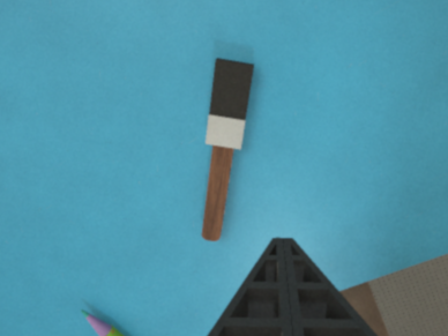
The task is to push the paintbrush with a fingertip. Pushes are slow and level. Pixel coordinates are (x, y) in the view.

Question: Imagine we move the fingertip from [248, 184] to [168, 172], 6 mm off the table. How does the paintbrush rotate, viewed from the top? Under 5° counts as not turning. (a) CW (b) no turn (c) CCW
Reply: a
